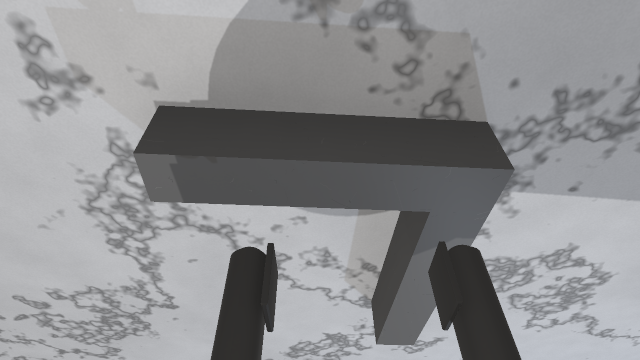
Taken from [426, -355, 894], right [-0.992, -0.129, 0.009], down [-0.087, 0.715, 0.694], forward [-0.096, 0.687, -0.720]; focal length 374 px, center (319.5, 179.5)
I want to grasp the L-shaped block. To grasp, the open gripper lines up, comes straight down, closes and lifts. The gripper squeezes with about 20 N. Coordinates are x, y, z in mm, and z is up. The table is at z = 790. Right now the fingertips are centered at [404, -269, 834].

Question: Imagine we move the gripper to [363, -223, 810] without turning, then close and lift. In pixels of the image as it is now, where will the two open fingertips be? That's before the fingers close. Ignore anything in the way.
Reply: [374, 278] and [478, 278]

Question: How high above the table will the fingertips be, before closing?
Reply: 20 mm

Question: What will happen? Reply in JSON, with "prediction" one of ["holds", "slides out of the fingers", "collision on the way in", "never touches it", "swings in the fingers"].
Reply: {"prediction": "holds"}
